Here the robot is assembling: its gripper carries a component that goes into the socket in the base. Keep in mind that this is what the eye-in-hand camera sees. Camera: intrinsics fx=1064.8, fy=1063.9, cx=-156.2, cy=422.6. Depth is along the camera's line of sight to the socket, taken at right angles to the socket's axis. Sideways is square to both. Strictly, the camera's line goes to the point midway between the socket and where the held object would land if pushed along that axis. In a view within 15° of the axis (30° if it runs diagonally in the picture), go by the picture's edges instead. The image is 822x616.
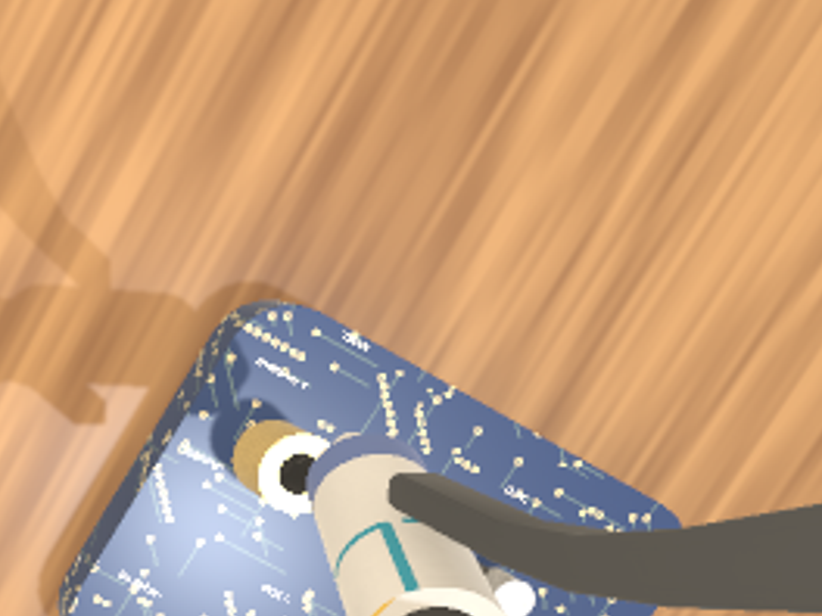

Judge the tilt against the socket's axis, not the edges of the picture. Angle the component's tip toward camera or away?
toward
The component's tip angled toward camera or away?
away
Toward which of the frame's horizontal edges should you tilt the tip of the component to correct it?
Toward the bottom edge
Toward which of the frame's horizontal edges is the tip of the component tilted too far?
Toward the top edge
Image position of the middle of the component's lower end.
(350, 446)
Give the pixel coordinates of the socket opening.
(299, 473)
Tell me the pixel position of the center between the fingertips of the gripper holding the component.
(396, 576)
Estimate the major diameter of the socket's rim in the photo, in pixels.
44 px
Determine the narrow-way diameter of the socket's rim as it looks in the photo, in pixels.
40 px
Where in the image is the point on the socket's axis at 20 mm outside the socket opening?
(374, 517)
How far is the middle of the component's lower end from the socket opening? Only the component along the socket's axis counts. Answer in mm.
10.0 mm
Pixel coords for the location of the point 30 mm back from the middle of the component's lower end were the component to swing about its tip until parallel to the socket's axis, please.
(502, 517)
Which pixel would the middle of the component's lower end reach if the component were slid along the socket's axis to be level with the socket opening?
(313, 429)
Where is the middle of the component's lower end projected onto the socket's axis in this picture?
(334, 494)
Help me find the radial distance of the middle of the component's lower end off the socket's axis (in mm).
6.0 mm
